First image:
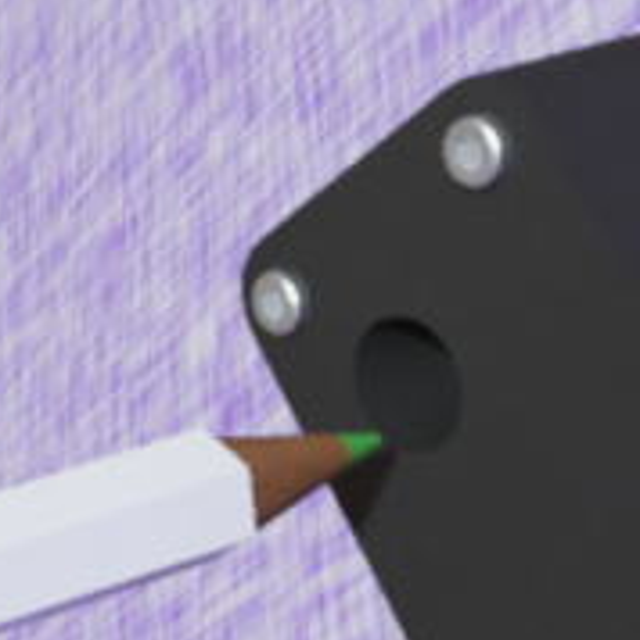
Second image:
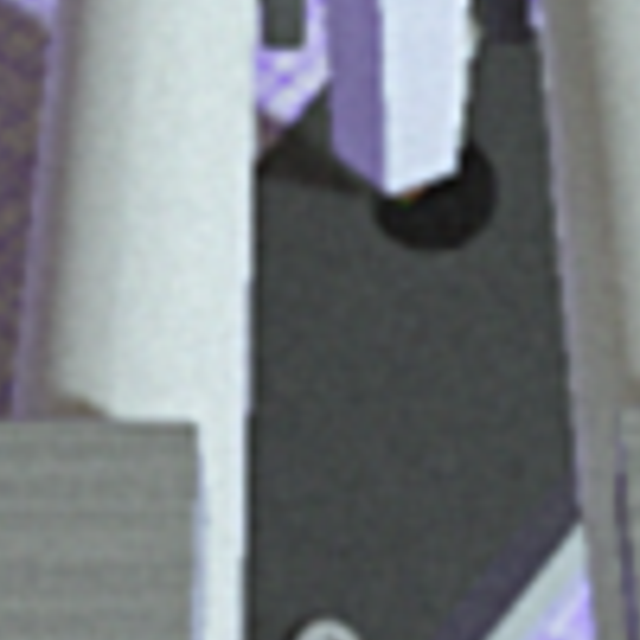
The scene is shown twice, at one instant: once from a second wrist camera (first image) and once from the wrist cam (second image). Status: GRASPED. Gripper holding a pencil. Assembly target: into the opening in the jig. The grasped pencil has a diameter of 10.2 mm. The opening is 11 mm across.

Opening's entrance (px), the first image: (406, 385)
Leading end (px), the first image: (376, 440)
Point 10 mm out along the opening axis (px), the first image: (308, 416)
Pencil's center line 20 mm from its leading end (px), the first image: (171, 507)
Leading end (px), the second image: (400, 197)
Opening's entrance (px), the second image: (432, 190)
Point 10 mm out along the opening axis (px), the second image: (432, 150)
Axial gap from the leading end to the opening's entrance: 5 mm
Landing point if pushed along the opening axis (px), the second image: (400, 214)
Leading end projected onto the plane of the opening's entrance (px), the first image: (419, 425)

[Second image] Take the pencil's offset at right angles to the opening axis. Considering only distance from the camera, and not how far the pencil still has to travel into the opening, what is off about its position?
It is too close to the camera

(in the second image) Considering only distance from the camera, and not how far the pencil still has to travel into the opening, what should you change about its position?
Move it farther from the camera

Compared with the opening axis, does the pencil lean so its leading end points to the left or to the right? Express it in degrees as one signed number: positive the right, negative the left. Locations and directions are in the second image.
0

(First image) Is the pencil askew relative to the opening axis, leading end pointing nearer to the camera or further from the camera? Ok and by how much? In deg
0°
